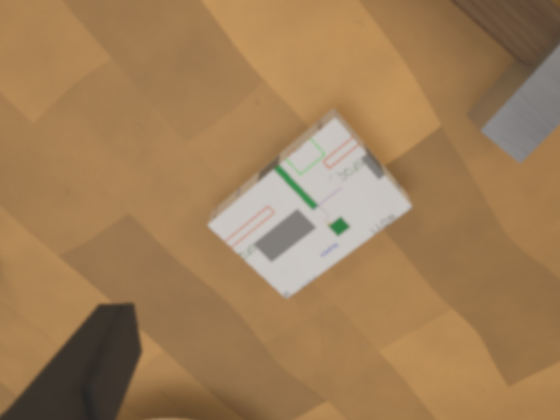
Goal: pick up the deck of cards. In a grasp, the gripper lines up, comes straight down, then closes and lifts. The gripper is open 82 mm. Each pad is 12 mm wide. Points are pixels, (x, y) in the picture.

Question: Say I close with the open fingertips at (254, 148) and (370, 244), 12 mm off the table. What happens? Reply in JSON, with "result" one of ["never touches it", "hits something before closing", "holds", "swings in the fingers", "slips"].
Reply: {"result": "holds"}
